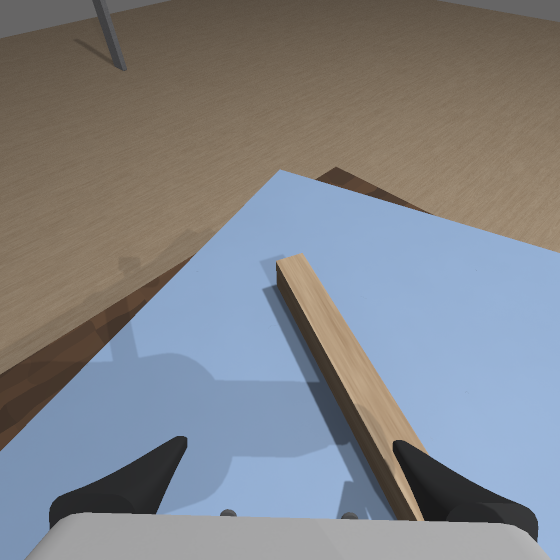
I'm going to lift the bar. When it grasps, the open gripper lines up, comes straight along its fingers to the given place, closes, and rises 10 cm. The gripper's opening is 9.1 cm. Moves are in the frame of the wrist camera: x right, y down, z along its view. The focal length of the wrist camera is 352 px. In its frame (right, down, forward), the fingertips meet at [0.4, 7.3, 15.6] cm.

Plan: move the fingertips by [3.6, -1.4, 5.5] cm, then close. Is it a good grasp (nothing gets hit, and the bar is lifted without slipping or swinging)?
Yes.

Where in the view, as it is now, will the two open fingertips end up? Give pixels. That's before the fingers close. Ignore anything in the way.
[270, 377] and [423, 379]
